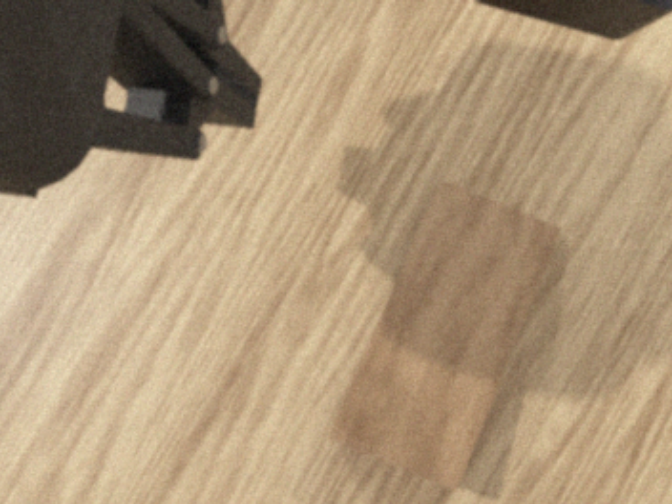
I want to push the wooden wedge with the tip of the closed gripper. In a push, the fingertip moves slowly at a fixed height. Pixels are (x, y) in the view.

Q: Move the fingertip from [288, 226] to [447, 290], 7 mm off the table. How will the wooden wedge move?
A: It slides, and turns clockwise by about 30° (seen from above).
